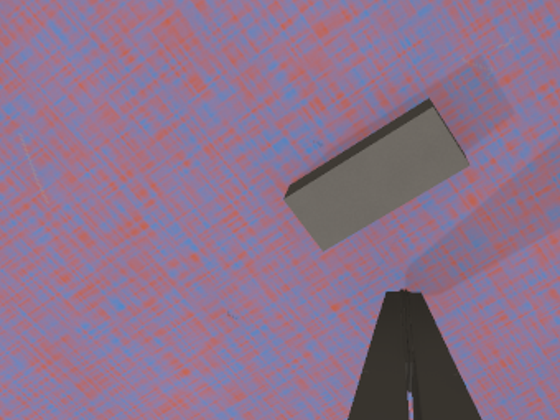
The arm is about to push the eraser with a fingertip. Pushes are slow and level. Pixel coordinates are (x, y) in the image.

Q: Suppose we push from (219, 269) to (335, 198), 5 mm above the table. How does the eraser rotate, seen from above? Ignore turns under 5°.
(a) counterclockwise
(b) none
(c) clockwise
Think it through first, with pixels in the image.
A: In the image, it goes mostly right.
The center of mass is at (375, 175).
The push's line passes through the center of mass.
Pushing right, through the center of mass, slides it with almost no turn.
Answer: b
